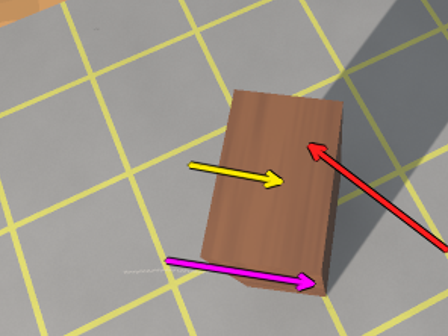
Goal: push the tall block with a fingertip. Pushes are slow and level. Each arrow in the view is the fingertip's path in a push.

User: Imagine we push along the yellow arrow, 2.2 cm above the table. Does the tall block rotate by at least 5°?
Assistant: Yes
